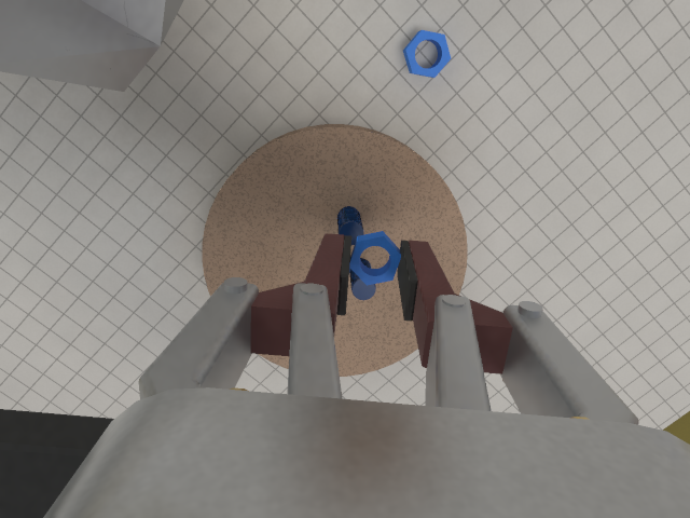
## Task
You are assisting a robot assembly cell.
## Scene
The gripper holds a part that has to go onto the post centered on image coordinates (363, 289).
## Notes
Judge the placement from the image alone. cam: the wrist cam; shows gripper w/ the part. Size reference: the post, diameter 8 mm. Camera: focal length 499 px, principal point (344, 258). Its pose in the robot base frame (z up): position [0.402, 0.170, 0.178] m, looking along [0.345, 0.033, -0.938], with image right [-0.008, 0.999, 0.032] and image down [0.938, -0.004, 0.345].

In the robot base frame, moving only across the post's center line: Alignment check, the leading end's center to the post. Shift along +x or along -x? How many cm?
1.6 cm +x

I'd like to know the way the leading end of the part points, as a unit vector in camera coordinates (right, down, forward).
[0.03, -0.28, 0.96]

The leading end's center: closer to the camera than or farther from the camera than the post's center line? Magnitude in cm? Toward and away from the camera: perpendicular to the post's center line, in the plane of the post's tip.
1.5 cm closer

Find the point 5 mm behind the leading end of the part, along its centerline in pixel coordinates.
(374, 259)

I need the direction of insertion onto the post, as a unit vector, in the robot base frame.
[0.00, 0.00, -1.00]

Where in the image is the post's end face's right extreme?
(375, 287)

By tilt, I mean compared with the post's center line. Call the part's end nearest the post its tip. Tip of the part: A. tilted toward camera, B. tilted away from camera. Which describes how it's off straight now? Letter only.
B

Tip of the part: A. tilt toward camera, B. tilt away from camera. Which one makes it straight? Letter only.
A

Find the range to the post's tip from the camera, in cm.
15.9 cm

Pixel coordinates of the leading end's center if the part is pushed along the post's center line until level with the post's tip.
(371, 243)

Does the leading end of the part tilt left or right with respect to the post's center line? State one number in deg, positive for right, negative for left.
+3

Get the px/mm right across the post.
3.1

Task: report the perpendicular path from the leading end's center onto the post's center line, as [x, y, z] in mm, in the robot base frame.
[15.6, -2.0, 0.0]

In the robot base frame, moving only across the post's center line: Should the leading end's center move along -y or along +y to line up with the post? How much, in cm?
0.2 cm -y

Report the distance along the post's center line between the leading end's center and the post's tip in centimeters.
1.1 cm

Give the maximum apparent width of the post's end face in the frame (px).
24

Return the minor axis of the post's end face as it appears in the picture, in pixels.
22
